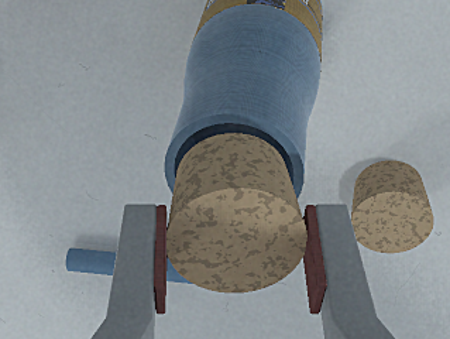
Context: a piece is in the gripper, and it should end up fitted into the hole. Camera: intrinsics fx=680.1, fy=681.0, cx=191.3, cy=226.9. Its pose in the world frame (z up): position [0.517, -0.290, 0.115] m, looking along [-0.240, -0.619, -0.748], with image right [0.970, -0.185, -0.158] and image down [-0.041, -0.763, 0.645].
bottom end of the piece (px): (231, 180)
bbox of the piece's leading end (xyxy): [176, 133, 287, 221]
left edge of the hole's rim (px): (174, 163)
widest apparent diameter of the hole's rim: 120 px
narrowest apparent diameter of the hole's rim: 97 px
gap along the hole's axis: 3.8 mm
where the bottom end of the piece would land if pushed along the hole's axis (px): (233, 171)
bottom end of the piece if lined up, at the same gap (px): (231, 183)

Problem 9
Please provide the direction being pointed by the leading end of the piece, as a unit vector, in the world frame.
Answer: [-0.15, 0.03, -0.99]

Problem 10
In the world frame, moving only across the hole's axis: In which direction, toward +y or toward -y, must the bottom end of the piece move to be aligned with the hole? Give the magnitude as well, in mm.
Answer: 1.1 mm -y

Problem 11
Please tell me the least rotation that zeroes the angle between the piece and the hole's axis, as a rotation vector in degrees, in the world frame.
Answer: [-2, -9, 0]

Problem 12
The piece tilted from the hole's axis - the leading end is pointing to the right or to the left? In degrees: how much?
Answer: 9° left

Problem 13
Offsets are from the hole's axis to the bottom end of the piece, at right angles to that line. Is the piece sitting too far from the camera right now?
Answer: No
